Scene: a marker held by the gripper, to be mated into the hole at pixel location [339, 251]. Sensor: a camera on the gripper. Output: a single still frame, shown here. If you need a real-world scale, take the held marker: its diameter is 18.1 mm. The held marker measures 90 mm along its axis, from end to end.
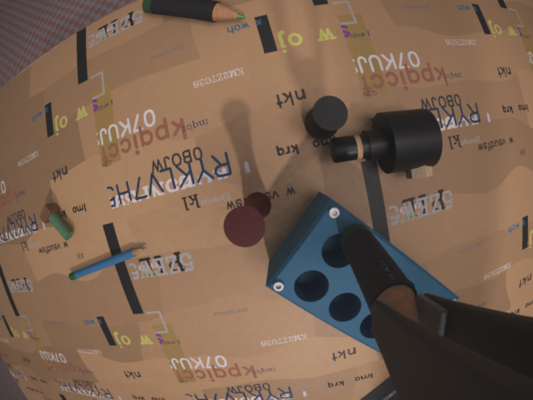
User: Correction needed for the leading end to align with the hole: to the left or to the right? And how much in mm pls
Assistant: left, 8.8 mm
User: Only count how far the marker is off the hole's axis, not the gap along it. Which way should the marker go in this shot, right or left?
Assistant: It should go left.
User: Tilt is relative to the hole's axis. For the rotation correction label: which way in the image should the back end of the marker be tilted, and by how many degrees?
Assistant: Right, 2°
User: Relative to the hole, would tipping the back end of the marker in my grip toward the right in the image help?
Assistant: Yes
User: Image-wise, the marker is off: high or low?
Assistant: High
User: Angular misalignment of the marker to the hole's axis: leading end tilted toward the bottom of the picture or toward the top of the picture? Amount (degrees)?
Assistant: up, 7°
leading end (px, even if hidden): (355,238)
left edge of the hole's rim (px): (321,251)
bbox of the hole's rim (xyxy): [321, 233, 356, 268]
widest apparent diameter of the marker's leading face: 28 px
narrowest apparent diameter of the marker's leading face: 25 px
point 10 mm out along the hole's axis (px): (343,256)
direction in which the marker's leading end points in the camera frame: [0.08, -0.22, 0.97]
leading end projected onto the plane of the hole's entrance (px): (355,237)
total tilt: 7°
